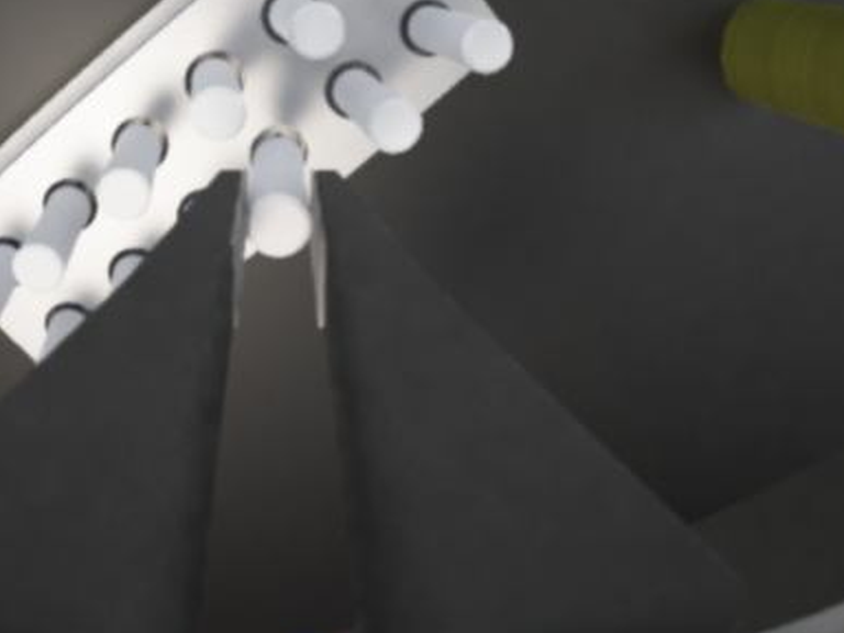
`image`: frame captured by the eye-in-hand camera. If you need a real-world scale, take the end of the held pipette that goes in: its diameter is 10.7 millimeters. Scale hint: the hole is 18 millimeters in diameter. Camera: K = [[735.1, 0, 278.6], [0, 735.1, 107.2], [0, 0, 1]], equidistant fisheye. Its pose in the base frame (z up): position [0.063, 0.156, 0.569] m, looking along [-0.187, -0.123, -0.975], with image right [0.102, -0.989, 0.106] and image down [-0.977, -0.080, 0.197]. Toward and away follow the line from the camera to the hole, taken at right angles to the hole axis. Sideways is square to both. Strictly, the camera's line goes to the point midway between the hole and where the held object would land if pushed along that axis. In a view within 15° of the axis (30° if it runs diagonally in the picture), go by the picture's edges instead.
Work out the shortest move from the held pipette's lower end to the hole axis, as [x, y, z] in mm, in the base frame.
[-6.1, -0.9, 0.0]
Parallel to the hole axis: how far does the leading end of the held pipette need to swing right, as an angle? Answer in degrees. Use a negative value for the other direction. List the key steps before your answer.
Leading end at (278, 135)
50 mm back along its center line: (278, 185)
If it were straight, that would be at (301, 186)
The difference has a component of 21.0 px left
At about 4.35 px/mm, that's 21.0 / 4.35 = 4.8 mm
Its rear end leans asin(4.8 / 50) = 6° that way, so its leading end points right
Answer: -6
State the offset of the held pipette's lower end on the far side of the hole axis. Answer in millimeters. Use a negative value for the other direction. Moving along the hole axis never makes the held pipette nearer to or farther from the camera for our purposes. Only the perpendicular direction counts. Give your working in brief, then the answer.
Leading end at (278, 135), hole at (278, 153)
Gap along the axis ≈ 1.8 mm
Pushed straight in, it lands at (277, 133)
Its miss has a component of 18.6 px to the near side
Scale that way ≈ 3.22 px/mm
Offset = 18.6 / 3.22 = 5.8 mm
Answer: -5.8
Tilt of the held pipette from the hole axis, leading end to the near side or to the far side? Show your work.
Leading end at (278, 135)
50 mm back along its center line: (278, 185)
If it were straight, that would be at (301, 186)
The difference has a component of 8.9 px to the near side
At about 4.11 px/mm, that's 8.9 / 4.11 = 2.2 mm
Its rear end leans asin(2.2 / 50) = 3° that way, so its leading end points to the far side
Answer: far side
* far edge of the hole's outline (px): (290, 179)
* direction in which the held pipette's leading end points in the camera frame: [0.00, -0.20, 0.98]
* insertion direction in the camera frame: [-0.11, -0.20, 0.97]
